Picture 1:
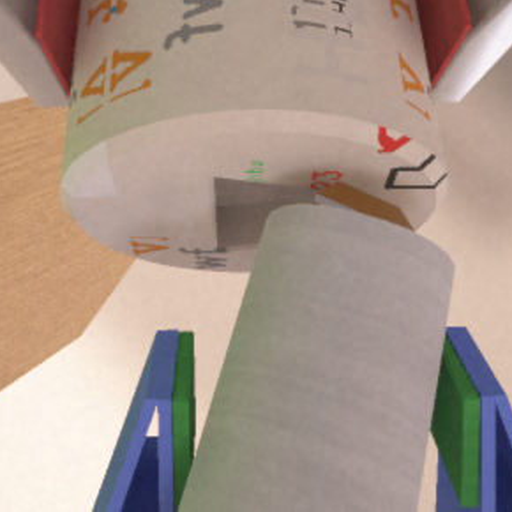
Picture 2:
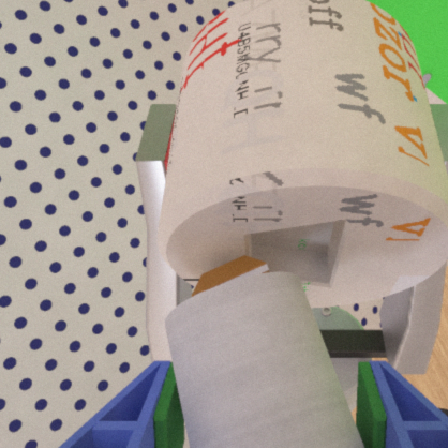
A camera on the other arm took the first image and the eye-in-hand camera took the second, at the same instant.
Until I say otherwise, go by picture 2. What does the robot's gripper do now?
Swing the held part's back end 18.4° left, pivoting on its tip. Shift the held part 14.1 mm right and 6.4 mm towards the camera. Then push it straight in.
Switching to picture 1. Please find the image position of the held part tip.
(364, 212)
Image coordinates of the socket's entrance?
(270, 218)
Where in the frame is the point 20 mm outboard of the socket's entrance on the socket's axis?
(276, 346)
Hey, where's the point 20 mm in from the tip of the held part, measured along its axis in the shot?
(334, 339)
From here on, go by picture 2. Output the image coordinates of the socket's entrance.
(293, 257)
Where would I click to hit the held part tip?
(225, 277)
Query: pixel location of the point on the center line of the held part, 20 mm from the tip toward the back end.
(253, 371)
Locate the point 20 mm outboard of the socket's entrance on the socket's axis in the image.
(296, 359)
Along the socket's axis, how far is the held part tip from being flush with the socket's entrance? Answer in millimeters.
1.7 mm
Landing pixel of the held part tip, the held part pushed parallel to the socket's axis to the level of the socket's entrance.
(226, 269)
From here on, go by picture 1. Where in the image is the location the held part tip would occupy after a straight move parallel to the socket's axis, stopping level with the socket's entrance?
(363, 202)
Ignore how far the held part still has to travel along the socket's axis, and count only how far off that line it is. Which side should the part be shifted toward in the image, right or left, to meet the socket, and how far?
Left, 14.8 mm
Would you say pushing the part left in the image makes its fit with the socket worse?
No
